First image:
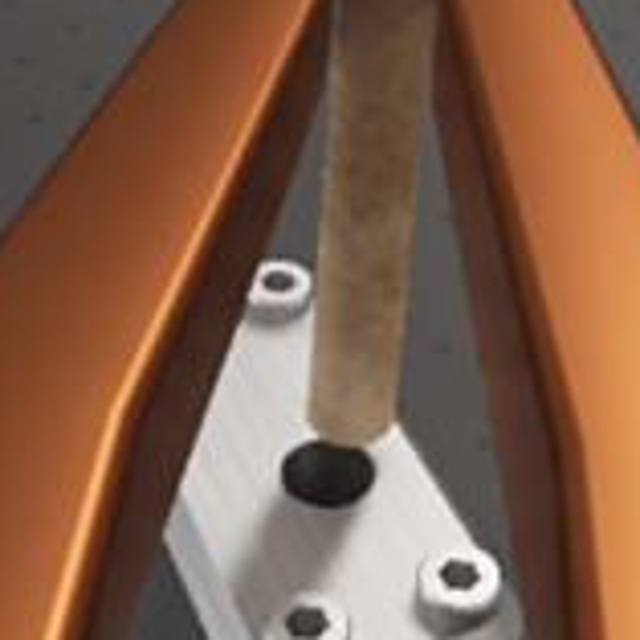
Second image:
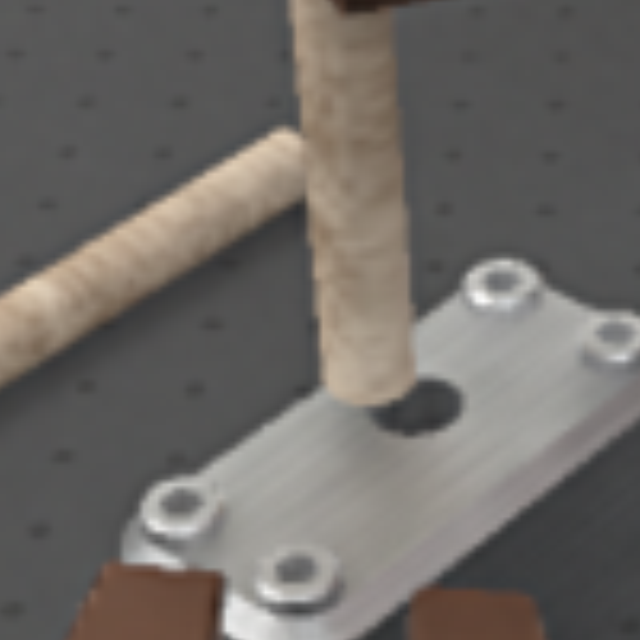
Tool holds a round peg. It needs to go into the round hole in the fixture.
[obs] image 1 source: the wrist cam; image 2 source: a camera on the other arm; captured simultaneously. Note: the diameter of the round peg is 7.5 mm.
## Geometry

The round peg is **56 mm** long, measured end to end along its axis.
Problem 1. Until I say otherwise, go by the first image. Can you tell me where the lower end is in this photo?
(350, 415)
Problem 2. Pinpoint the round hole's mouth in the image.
(327, 472)
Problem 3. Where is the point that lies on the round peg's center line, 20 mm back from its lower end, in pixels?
(368, 204)
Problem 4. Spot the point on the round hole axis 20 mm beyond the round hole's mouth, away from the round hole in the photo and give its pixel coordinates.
(345, 259)
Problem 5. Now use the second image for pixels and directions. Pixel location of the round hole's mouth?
(415, 405)
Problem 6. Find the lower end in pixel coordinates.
(369, 377)
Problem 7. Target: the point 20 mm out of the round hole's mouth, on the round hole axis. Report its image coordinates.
(402, 205)
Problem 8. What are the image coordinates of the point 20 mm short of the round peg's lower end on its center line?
(354, 174)
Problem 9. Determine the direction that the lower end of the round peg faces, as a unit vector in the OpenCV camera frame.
[0.04, 0.85, 0.53]
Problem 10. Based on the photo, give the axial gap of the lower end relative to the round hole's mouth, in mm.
3.0 mm
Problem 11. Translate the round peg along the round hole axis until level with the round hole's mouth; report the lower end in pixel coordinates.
(372, 406)
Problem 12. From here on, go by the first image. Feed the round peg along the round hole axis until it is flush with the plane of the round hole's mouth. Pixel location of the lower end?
(347, 445)
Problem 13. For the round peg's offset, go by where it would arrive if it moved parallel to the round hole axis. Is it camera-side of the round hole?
No.
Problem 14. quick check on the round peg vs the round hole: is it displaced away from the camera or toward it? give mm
away from the camera, 3.3 mm
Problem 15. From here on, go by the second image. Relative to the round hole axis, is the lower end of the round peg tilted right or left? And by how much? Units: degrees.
0 deg
